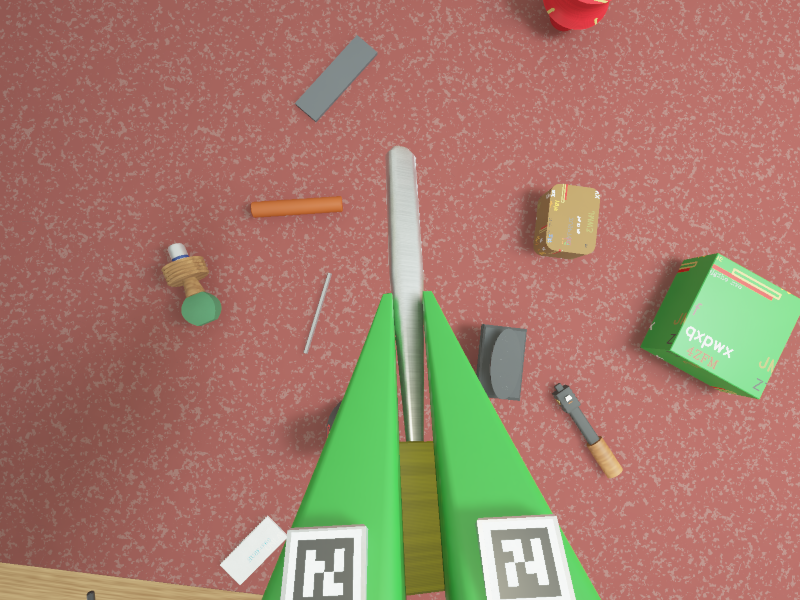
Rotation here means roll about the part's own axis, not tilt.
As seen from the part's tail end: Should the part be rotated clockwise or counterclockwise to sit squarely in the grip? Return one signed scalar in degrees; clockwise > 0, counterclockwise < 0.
-20
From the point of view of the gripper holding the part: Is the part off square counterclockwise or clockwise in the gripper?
clockwise
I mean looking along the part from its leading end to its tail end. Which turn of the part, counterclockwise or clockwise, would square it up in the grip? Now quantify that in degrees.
clockwise, 20°
